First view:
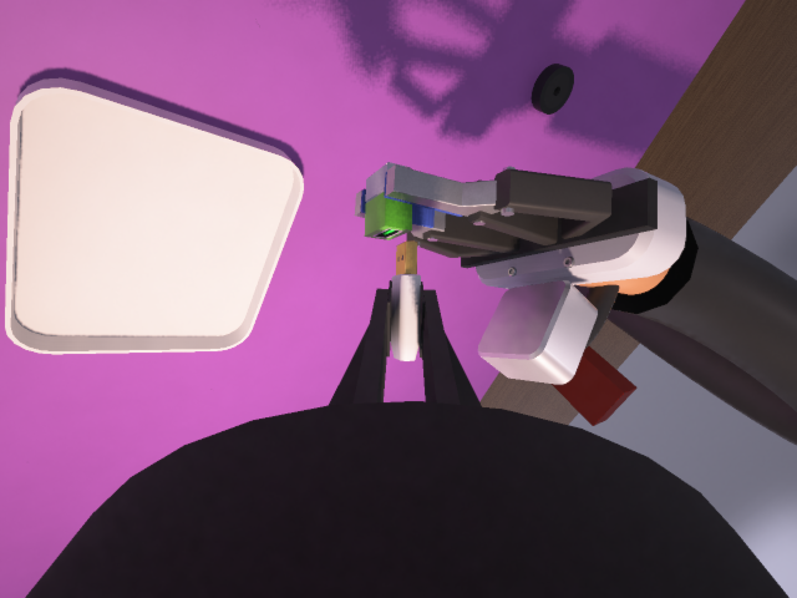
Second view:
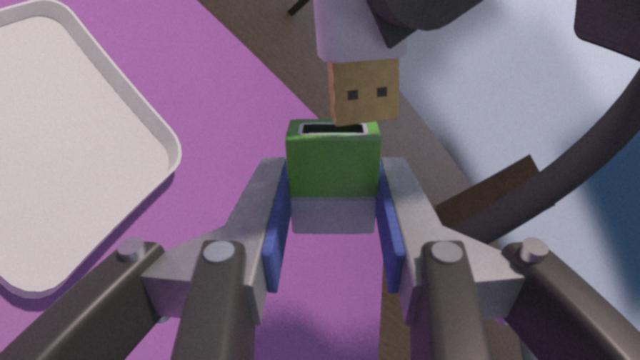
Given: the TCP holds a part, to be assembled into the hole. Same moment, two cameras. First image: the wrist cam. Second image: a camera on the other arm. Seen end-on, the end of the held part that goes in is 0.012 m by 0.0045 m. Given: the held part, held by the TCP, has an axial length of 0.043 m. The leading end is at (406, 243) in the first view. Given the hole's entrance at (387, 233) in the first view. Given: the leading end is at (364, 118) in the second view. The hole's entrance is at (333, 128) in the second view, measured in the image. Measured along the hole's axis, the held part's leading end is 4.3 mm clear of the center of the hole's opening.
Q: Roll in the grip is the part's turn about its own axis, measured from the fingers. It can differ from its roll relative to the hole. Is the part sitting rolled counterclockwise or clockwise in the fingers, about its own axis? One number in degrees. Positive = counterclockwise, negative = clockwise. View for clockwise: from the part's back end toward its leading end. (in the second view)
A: -18
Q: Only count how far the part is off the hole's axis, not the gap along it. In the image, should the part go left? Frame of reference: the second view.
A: Yes
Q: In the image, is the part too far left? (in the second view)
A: No
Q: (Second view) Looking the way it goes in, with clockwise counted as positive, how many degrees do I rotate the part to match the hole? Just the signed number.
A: +12
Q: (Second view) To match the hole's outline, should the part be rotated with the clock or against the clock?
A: with
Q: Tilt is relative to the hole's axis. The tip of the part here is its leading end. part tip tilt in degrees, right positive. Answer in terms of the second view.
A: 3
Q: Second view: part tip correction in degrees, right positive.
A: -3
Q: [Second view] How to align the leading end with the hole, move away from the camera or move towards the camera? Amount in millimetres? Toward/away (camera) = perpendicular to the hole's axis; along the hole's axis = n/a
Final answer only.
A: away, 4.9 mm
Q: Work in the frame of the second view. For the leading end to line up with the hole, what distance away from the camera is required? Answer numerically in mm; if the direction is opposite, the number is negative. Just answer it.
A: 4.9
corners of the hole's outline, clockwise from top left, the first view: (374, 236), (389, 229), (400, 231), (385, 237)
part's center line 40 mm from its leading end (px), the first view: (404, 351)
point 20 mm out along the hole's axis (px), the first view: (386, 285)
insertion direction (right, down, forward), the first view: [0.02, -1.00, 0.08]
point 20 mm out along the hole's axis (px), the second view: (332, 30)
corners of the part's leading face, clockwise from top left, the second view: (330, 118), (390, 110), (398, 119), (335, 127)
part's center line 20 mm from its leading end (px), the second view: (360, 10)
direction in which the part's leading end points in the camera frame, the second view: [0.07, 0.83, 0.55]
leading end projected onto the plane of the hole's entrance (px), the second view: (363, 139)
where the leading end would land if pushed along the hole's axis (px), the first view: (406, 232)
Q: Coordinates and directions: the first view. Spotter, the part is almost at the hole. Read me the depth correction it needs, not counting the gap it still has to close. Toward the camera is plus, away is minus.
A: -2.7 mm
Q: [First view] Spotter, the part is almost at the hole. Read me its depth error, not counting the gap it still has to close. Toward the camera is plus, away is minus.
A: +2.7 mm
